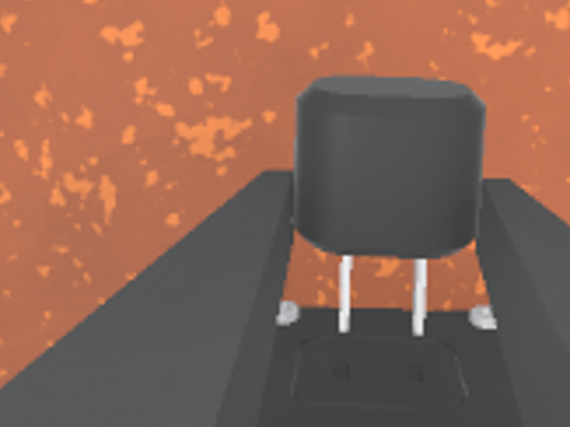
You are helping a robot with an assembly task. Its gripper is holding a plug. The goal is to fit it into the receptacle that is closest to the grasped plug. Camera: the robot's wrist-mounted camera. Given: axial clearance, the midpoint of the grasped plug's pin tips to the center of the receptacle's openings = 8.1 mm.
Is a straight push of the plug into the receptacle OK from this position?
No. Tilt the plug's back end 3° away from the viewer, pivoting on its tip. Then slide it straight in.

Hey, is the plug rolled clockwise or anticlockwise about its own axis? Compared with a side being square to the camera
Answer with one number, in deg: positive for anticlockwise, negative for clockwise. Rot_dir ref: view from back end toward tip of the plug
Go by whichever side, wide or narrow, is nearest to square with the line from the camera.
+2

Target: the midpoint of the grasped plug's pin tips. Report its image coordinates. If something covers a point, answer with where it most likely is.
[380, 325]

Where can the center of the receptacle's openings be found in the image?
[378, 369]

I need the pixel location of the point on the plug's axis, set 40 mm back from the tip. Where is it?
[390, 100]

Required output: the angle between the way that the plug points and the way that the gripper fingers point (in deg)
90°

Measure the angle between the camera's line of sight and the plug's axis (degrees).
61°

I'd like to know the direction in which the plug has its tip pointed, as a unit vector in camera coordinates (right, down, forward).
[-0.04, 0.98, 0.17]

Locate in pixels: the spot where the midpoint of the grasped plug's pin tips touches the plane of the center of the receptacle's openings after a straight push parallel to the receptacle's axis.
[379, 369]

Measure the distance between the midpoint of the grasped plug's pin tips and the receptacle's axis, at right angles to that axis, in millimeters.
0 mm
